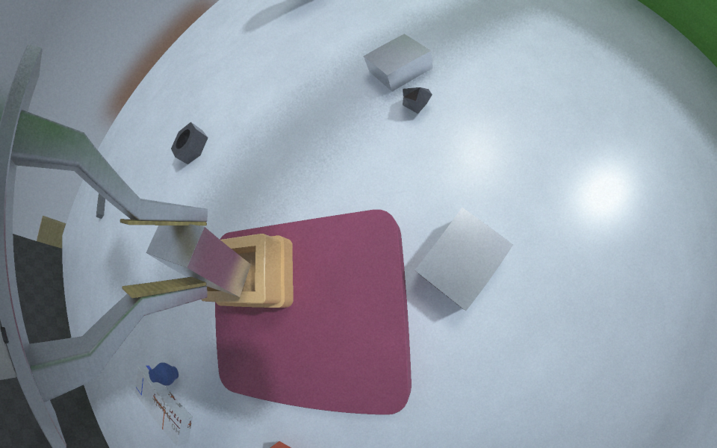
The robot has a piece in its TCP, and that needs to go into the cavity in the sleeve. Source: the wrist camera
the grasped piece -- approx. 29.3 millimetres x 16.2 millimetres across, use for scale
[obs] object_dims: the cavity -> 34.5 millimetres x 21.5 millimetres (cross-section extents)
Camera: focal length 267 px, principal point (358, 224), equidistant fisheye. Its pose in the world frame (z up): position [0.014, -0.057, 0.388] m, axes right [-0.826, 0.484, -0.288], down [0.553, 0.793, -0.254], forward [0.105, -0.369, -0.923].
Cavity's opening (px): (229, 269)

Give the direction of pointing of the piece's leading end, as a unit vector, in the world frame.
[0.23, 0.15, -0.96]

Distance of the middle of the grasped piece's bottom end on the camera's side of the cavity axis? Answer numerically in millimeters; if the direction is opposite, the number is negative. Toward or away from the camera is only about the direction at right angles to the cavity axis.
0.2

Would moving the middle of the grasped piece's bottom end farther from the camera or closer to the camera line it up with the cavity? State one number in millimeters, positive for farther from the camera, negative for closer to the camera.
0.2

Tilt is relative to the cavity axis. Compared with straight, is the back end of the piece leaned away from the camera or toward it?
Toward the camera

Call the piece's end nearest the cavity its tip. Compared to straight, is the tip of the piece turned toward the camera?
No
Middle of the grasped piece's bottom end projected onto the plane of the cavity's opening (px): (228, 275)
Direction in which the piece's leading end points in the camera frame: [0.16, 0.49, 0.86]
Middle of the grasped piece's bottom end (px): (222, 274)

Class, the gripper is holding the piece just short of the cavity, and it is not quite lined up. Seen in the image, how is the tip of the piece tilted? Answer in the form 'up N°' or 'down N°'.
down 15°

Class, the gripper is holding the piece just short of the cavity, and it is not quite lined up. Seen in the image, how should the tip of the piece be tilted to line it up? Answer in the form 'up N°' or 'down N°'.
up 15°
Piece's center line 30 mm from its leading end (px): (182, 247)

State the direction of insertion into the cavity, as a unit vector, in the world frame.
[0.00, 0.00, -1.00]

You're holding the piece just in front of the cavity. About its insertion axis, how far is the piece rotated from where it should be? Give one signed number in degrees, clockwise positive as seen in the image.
+12°

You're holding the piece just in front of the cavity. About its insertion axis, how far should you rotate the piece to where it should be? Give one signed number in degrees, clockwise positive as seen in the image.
-12°

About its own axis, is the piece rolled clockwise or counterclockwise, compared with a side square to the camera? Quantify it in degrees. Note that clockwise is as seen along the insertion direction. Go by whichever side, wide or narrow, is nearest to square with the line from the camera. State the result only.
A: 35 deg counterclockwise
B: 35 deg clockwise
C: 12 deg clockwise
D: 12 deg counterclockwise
D

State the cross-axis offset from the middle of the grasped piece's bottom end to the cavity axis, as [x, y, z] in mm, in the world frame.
[-1.4, -2.3, 0.0]

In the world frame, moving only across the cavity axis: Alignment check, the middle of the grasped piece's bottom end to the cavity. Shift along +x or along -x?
-x
